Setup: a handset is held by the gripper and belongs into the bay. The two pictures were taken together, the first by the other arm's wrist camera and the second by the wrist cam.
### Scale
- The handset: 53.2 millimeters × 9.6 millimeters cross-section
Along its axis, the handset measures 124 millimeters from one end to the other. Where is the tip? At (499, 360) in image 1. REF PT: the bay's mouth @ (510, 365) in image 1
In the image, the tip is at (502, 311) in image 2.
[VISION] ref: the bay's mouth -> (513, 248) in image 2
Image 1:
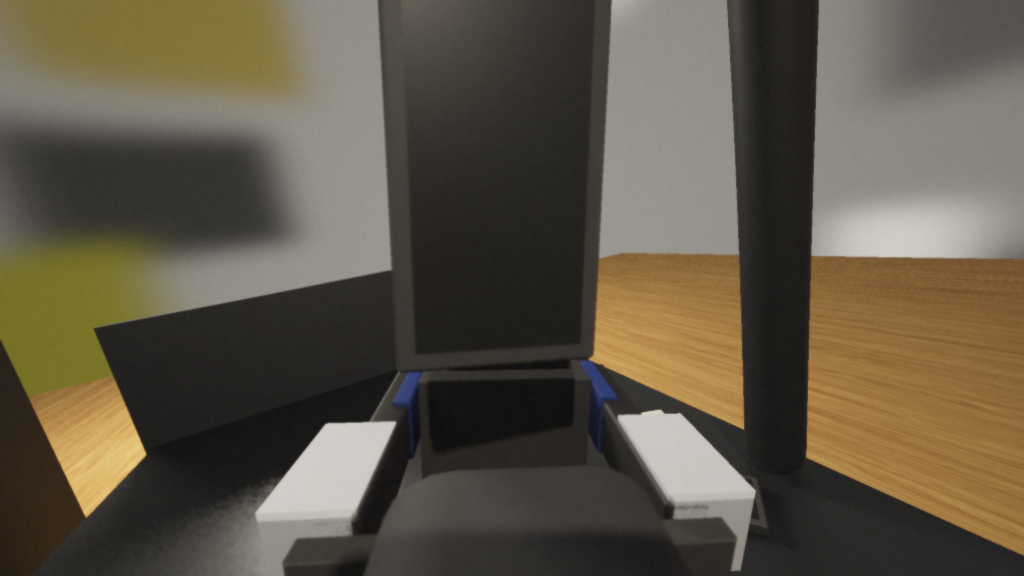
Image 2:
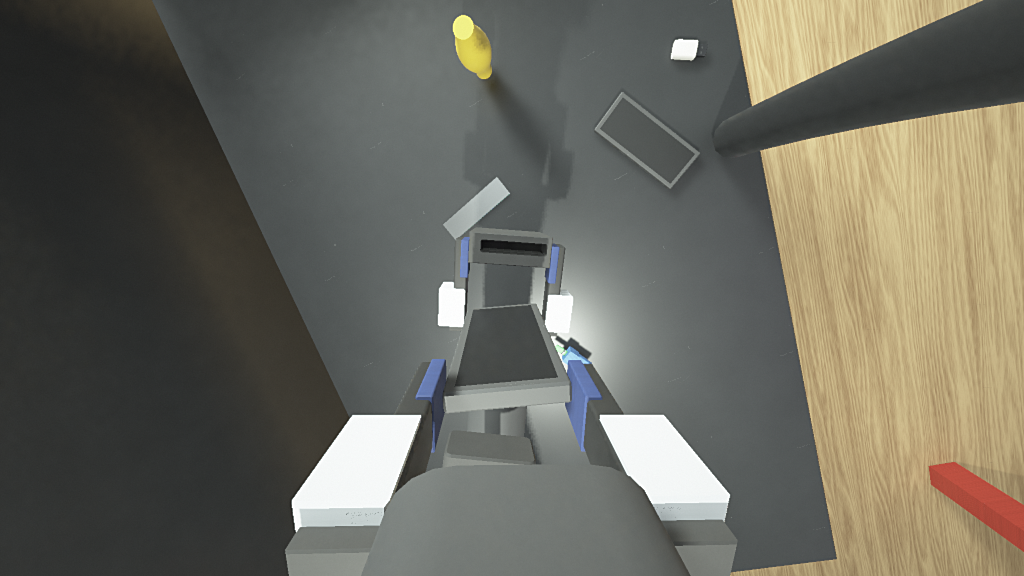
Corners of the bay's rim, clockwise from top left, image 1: (448, 361), (569, 359), (575, 368), (445, 371)
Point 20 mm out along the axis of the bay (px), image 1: (511, 319)
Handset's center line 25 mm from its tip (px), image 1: (499, 270)
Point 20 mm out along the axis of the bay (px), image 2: (515, 250)
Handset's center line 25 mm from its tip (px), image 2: (503, 321)
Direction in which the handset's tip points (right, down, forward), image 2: [-0.05, -0.22, 0.97]
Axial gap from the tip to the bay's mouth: 21 mm
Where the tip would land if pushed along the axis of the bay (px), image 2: (502, 304)
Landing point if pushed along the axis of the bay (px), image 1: (498, 430)

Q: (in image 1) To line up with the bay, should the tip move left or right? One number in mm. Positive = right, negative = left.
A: +4

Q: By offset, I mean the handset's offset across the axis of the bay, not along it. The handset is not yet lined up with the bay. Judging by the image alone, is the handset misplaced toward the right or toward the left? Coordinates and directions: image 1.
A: Toward the left

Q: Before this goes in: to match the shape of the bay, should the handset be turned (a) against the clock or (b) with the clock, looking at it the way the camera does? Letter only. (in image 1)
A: b

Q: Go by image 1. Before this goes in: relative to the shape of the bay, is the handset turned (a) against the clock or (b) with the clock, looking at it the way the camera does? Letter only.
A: a

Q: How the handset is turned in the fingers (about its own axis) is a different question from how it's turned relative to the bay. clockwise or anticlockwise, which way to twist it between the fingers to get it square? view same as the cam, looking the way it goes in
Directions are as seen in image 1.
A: clockwise

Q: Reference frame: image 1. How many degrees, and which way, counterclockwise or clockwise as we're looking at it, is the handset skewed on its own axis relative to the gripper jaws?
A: 6 degrees counterclockwise

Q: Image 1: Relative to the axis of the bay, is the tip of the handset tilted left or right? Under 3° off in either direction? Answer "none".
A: none

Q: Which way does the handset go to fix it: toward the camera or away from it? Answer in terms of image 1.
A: Away from the camera, 48 mm.

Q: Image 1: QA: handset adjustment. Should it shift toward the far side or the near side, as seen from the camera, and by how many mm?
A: Far side, 48 mm

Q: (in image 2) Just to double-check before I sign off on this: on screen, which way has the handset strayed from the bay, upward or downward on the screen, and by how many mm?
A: Downward, 47 mm

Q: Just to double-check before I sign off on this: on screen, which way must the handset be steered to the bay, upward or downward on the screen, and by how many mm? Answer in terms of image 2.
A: Upward, 47 mm
